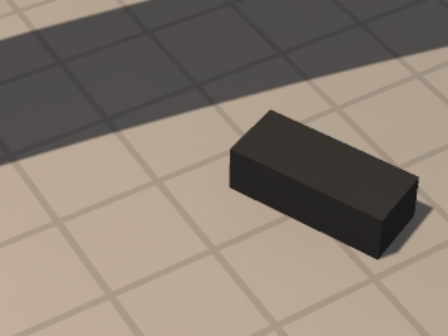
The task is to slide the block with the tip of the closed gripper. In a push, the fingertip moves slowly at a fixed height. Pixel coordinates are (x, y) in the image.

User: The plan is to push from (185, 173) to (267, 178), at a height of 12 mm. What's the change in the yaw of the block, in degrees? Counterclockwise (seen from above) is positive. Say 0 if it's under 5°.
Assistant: -13
